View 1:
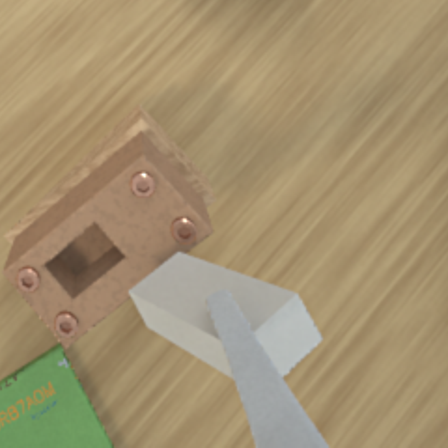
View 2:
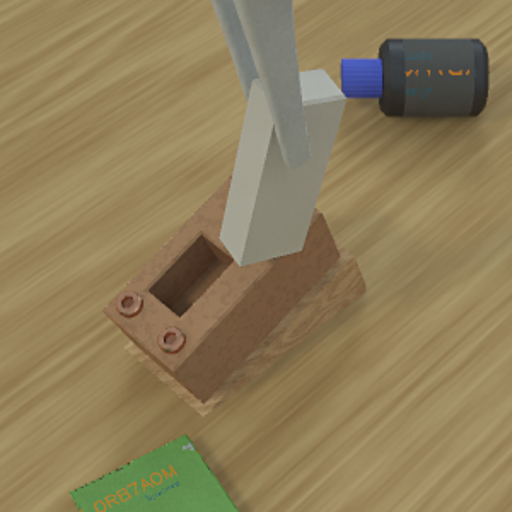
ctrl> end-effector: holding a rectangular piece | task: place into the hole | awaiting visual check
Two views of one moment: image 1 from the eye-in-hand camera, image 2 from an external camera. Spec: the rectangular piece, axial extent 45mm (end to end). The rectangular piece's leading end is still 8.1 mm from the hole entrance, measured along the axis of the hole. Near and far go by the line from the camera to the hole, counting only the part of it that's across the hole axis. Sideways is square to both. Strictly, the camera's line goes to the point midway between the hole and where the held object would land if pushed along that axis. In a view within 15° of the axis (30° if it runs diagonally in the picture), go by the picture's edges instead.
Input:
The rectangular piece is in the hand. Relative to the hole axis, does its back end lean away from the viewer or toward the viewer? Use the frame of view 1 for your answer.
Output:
Toward

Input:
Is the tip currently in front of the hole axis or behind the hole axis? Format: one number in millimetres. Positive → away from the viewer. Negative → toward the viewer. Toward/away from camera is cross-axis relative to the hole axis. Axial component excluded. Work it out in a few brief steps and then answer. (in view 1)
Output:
View 1: tip at x=162, y=287, hole at x=83, y=262
View 2: tip at x=260, y=246, hole at x=190, y=274
Let g be the gap along the axis, d the offset away from view 1's camera, and s the offset to the right in view 1
s ≈ 20.4 mm
In view 1 it looks 1.7 mm out along the axis: 0.46 g + 0.88 d - 0.1 s = 1.7
In view 2 it looks -4.1 mm out along the axis: 0.56 g - 0.71 d - 0.42 s = -4.1
Solving: g = 8.0 mm, d = 0.0 mm
Answer: 0.0

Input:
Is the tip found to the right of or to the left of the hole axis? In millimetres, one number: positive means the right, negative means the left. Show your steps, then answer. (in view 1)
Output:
Tip at x=162, y=287, hole at x=83, y=262
Gap along the axis ≈ 8.1 mm
Pushed straight in, it lands at x=160, y=271
Its miss has a component of 76.7 px to the right
Scale that way ≈ 3.76 px/mm
Offset = 76.7 / 3.76 = 20.4 mm
Answer: 20.4

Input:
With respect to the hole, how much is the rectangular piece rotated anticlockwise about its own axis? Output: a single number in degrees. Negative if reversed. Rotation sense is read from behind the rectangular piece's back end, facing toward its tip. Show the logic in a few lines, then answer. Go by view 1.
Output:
Across its tip, its midline runs from x=138, y=306 to x=184, y=269
Matched to the hole, that would run from x=143, y=313 to x=180, y=263
So it's rolled about 14° clockwise
Answer: -14

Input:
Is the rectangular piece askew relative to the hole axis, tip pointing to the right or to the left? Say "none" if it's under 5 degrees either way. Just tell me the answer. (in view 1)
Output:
Left

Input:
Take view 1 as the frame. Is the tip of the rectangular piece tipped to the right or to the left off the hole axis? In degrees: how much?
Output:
Left, 27 degrees
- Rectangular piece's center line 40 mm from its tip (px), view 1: x=266, y=337
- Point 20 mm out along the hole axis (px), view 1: x=79, y=303
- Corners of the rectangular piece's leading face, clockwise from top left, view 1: x=130, y=291, x=176, y=254, x=192, y=284, x=146, y=322
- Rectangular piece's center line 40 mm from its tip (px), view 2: x=296, y=105
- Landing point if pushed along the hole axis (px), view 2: x=269, y=263
